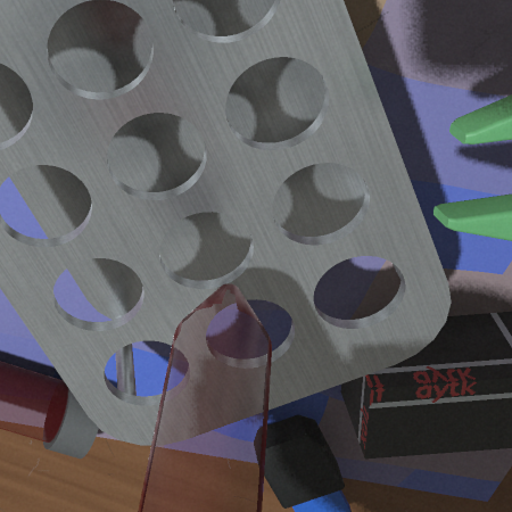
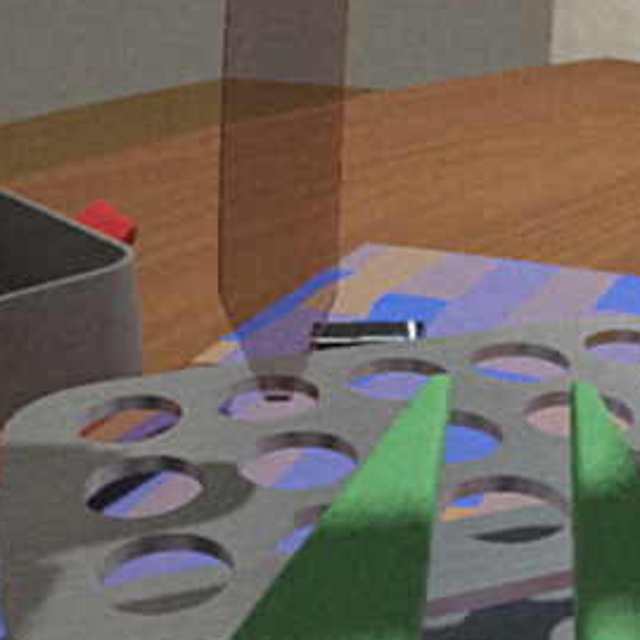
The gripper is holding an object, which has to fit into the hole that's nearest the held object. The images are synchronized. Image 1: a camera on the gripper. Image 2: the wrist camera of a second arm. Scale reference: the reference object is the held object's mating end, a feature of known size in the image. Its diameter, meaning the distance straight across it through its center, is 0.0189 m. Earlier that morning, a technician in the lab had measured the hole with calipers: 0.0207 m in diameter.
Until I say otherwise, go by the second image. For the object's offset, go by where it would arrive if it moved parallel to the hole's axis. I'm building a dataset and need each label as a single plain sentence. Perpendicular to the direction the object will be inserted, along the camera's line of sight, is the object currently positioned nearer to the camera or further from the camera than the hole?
It is positioned nearer to the camera.

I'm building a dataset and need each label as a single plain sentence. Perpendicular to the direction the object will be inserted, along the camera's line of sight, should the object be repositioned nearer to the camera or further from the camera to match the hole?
It should be repositioned further from the camera.

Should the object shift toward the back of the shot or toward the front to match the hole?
Toward the back

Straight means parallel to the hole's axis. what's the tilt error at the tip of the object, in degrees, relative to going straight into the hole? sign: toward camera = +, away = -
+13°

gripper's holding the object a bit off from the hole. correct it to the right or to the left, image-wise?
to the right

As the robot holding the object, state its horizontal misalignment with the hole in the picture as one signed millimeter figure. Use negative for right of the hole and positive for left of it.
+2.6 mm

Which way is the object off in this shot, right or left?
It's off to the left.

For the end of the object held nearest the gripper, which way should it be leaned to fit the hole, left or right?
left

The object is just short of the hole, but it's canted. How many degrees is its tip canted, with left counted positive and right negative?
+3°
